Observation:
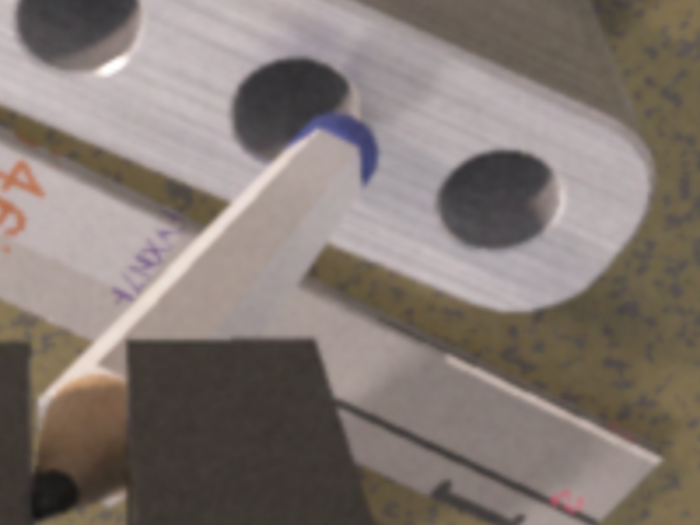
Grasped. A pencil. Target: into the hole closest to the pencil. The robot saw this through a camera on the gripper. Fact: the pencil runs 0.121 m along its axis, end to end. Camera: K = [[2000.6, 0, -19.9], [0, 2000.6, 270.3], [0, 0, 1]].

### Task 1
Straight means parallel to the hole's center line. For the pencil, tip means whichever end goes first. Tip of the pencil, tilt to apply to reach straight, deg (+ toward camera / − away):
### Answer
24°

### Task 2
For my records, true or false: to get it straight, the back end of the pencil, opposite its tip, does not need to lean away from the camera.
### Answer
False

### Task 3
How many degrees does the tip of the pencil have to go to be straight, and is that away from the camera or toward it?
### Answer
24°, toward the camera

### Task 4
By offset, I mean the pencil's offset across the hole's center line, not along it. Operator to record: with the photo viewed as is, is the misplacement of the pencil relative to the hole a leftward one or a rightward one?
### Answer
Rightward

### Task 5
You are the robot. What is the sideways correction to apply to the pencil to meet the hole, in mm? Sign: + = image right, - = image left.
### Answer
-4.2 mm

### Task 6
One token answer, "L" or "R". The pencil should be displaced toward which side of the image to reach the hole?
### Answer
L

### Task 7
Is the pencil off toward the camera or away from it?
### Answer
away

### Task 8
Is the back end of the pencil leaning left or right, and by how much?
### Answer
Left, 10°

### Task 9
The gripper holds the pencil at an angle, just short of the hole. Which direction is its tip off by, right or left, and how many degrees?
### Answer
Right, 10 degrees
